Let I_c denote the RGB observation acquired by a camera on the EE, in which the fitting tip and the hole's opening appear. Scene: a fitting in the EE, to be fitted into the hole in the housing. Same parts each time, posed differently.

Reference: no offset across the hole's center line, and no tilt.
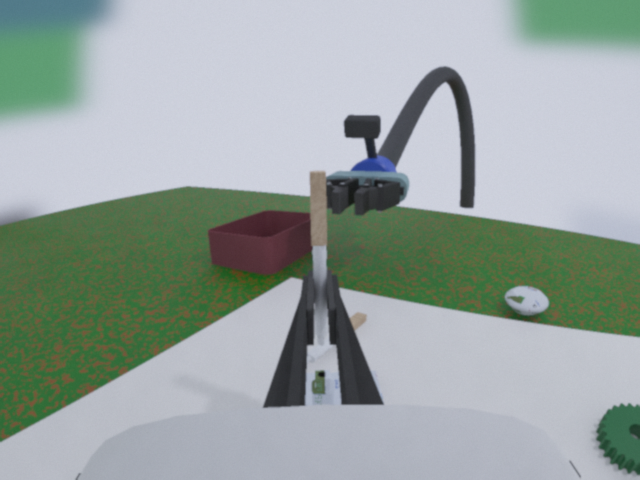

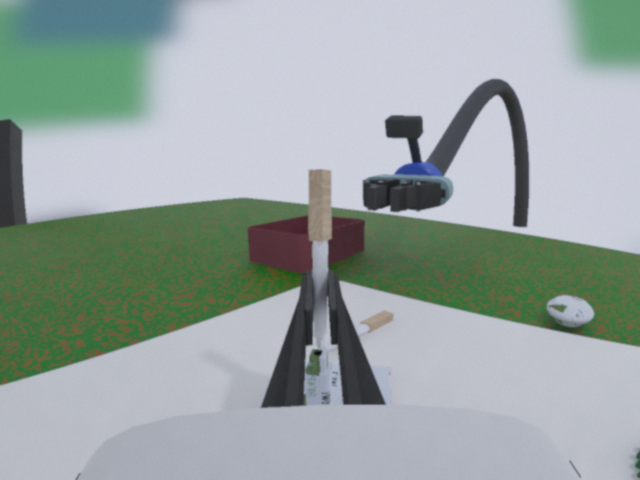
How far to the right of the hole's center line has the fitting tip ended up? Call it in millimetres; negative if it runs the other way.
0.8

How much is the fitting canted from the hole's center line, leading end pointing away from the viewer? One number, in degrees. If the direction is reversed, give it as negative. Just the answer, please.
-4

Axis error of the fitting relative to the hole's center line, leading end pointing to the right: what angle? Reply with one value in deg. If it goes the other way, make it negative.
-1

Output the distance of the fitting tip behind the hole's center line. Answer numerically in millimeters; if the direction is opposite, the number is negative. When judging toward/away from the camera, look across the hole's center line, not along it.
3.8

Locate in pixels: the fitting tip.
[320, 347]

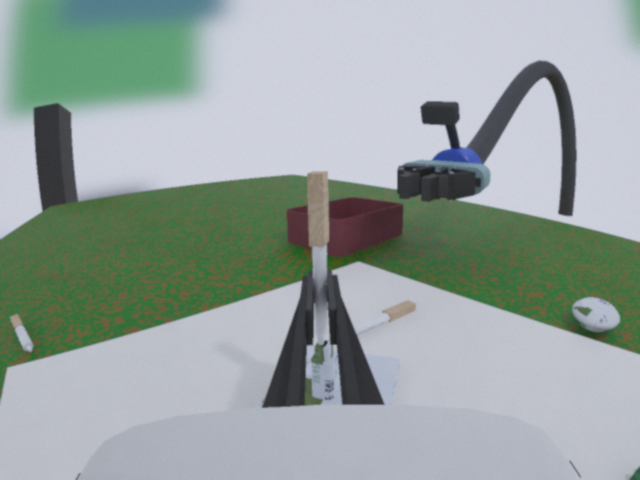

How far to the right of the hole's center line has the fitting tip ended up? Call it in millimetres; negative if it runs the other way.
-1.1

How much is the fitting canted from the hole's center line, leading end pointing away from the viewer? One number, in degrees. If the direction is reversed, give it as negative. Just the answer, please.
2

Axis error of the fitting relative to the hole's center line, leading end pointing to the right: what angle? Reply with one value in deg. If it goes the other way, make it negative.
0

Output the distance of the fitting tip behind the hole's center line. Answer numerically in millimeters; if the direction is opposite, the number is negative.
-3.1

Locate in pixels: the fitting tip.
[321, 343]

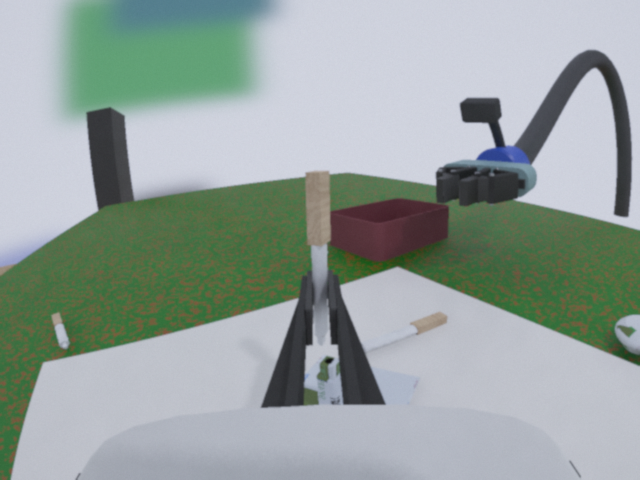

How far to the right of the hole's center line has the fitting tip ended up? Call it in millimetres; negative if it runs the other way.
-3.3

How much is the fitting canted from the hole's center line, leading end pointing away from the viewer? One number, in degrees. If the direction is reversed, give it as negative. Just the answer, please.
0

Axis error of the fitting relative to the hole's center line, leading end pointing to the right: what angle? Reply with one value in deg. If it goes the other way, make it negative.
-3

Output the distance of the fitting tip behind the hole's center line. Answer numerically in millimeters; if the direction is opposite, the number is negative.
4.3

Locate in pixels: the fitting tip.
[321, 344]

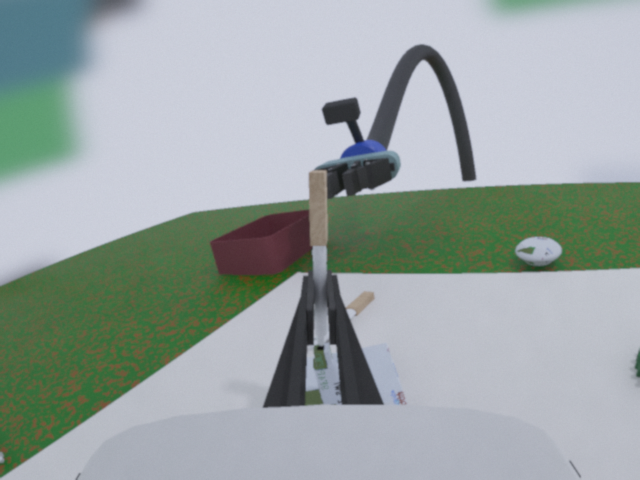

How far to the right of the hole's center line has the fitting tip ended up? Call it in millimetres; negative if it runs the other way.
0.6

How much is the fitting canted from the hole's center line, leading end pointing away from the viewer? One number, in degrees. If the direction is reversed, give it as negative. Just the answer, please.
3

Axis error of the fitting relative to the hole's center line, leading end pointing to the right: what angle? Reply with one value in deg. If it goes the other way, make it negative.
-10

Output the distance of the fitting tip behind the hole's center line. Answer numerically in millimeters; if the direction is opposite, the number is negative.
1.0

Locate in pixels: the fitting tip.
[321, 344]
